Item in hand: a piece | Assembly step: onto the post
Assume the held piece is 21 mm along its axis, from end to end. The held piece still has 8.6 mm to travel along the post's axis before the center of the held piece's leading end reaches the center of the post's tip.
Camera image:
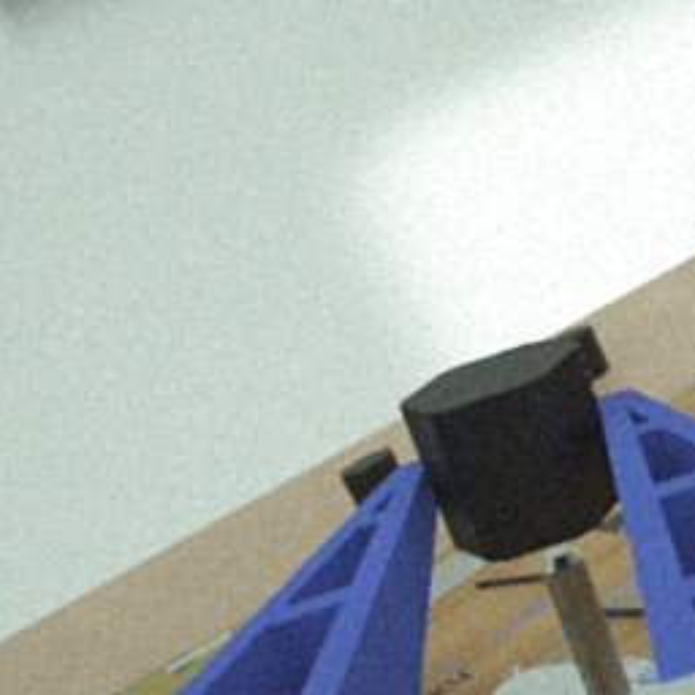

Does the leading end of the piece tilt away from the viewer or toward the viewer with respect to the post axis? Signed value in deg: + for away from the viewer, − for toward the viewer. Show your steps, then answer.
Leading end at [541, 517]
20 mm back along its center line: [491, 383]
If it were straight, that would be at [491, 383]
The difference has a component of 0.0 px toward the viewer
At about 1.78 px/mm, that's 0.0 / 1.78 = 0.0 mm
Its rear end leans asin(0.0 / 20) = 0° that way
=> 0

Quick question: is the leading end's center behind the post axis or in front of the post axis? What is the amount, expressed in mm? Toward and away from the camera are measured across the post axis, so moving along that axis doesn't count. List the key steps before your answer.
Leading end at [541, 517], post at [557, 551]
Gap along the axis ≈ 8.6 mm
Pushed straight on, it lands at [561, 573]
Its miss has a component of 21.7 px toward the viewer
Scale that way ≈ 2.79 px/mm
Offset = 21.7 / 2.79 = 7.8 mm
=> 7.8 mm in front
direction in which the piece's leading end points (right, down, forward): [0.33, 0.90, 0.28]
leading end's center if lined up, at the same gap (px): [537, 498]
